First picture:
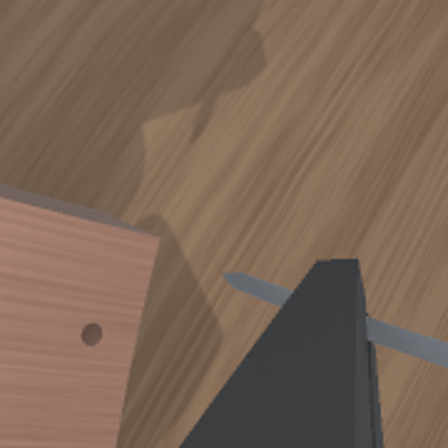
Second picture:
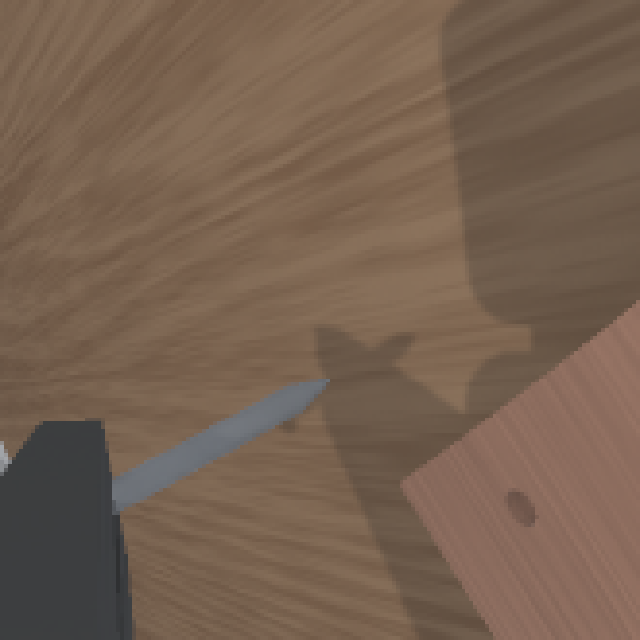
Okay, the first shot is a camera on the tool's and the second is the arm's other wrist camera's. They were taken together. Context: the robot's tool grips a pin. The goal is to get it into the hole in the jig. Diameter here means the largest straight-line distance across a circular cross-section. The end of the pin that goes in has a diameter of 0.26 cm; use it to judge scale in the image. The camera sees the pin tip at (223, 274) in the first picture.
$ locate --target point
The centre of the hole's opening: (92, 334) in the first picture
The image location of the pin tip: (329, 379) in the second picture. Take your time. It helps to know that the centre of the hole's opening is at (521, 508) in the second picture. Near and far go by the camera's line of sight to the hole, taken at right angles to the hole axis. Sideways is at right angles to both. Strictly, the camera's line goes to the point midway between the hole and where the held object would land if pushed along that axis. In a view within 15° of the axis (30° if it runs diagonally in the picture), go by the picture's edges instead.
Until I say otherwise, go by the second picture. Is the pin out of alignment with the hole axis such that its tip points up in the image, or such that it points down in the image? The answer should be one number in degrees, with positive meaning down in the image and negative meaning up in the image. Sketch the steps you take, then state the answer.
Tip at (329, 379)
20 mm back along its center line: (138, 483)
If it were straight, that would be at (136, 479)
The difference has a component of 4.4 px down in the image
At about 12.13 px/mm, that's 4.4 / 12.13 = 0.4 mm
Its rear end leans asin(0.4 / 20) = 1° that way, so its tip points up in the image
So: -1
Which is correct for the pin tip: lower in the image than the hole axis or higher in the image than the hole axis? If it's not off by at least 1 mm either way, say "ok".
Higher
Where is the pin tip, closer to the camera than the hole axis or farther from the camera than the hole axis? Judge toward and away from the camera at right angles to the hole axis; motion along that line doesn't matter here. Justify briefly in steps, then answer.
The second picture: tip at (329, 379), hole at (521, 508)
The first picture: tip at (223, 274), hole at (92, 334)
Let g be the gap along the axis, d the offset away from the second picture's camera, and s the offset downward in the second picture
s ≈ -17.6 mm
In the second picture it looks 7.5 mm out along the axis: 0.83 g + 0.55 d + 0.07 s = 7.5
In the first picture it looks -19.0 mm across the axis (down is positive): -0.92 d + 0.4 s = -19.0
Solving: g = 1.9 mm, d = 13.0 mm
So: Farther
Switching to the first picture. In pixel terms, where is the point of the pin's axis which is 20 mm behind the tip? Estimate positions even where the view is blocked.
(314, 309)
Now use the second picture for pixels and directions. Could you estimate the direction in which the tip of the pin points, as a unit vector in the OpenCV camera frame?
[0.82, -0.39, 0.41]
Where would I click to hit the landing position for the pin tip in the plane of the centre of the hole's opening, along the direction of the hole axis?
(346, 370)
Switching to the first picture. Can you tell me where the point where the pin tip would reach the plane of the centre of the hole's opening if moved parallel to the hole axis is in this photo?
(215, 271)
